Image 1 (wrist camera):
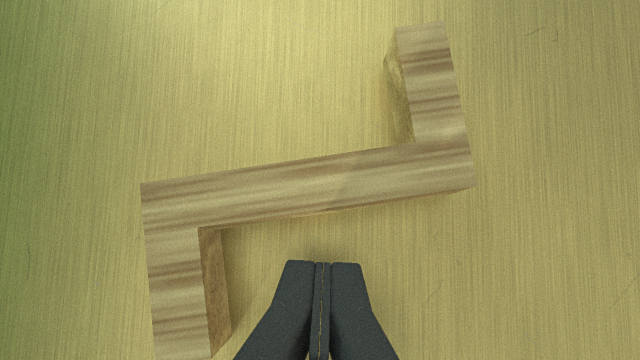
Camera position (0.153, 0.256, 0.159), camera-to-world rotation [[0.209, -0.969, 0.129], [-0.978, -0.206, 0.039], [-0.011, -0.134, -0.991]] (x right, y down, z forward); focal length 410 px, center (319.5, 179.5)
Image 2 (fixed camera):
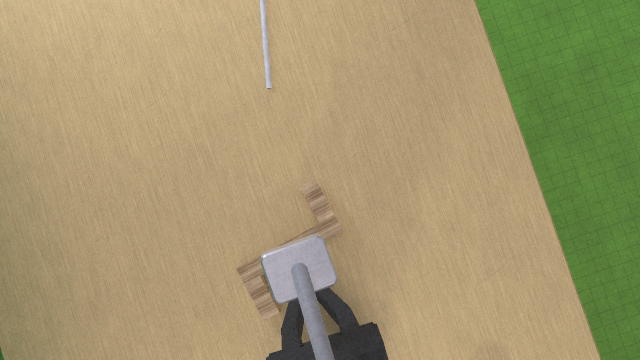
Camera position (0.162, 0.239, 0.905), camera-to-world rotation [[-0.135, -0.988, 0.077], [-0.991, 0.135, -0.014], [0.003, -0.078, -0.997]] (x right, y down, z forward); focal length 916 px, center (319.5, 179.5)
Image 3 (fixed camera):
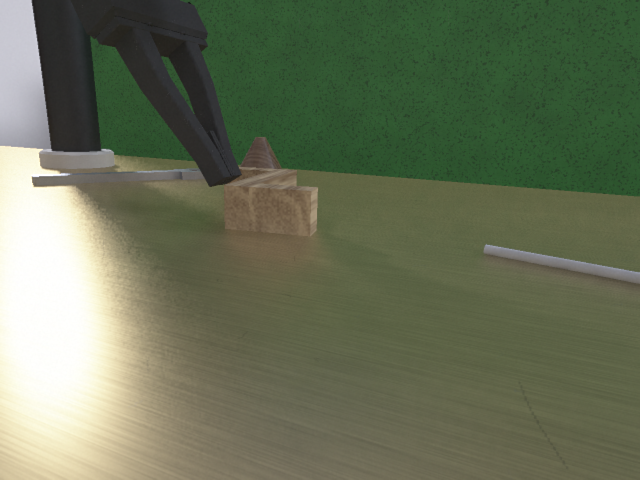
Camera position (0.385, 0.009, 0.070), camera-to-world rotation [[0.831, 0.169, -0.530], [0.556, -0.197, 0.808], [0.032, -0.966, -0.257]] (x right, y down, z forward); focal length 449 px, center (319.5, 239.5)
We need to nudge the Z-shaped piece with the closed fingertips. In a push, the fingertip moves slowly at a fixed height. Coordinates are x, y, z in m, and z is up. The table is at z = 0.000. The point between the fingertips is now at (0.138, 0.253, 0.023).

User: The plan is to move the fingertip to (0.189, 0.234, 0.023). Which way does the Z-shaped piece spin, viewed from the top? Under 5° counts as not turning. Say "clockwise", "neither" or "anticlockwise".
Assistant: anticlockwise

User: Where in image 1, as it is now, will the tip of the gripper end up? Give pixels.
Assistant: (411, 143)
